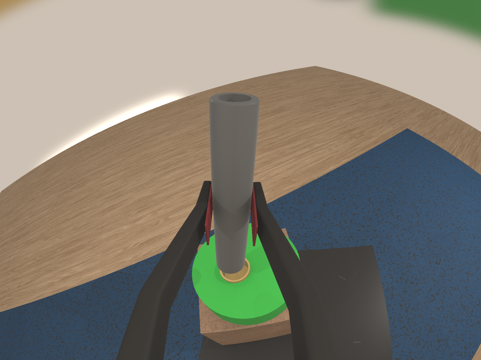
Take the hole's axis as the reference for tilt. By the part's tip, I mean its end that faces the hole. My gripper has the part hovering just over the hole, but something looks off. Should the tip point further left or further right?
Further right.

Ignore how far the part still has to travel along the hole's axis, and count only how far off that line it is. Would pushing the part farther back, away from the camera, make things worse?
No

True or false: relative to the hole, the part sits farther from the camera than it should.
False

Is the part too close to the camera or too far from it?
Too close

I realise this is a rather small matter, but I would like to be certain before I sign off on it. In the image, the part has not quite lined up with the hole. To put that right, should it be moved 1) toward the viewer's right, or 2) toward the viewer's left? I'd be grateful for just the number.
1

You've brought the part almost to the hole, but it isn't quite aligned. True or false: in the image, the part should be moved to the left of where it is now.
False

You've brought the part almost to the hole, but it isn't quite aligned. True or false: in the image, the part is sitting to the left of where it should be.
True
